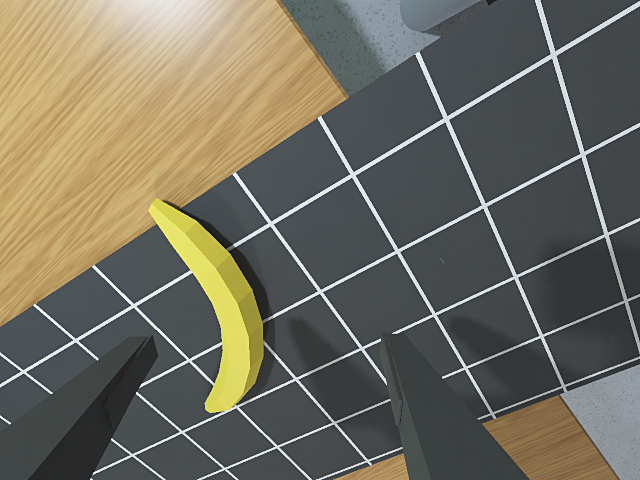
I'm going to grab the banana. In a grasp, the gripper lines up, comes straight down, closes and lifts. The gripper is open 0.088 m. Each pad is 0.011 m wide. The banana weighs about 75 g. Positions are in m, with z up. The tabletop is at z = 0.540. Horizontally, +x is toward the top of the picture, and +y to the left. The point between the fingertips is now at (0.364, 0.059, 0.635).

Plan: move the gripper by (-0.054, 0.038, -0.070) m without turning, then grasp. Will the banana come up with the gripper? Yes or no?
No

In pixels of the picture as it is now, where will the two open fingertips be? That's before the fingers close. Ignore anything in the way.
(162, 335) and (298, 334)
